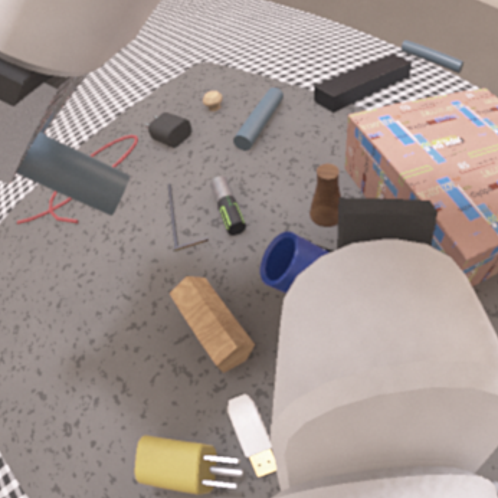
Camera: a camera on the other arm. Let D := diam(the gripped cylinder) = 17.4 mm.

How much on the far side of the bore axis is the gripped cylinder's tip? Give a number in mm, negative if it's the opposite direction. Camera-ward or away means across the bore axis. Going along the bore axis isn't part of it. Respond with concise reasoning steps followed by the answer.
Tip at (120, 195), bore at (277, 257)
Gap along the axis ≈ 75.3 mm
Pushed straight in, it lands at (269, 266)
Its miss has a component of 3.6 px farther from the camera
Scale that way ≈ 1.1 px/mm
Offset = 3.6 / 1.1 = 3.3 mm
Final answer: +3.3
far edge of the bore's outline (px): (266, 252)
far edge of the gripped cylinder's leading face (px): (118, 194)
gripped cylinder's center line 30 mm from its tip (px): (53, 164)
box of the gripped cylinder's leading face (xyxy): [111, 174, 130, 216]
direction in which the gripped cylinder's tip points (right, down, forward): [0.71, 0.33, 0.63]
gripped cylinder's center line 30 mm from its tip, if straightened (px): (54, 163)
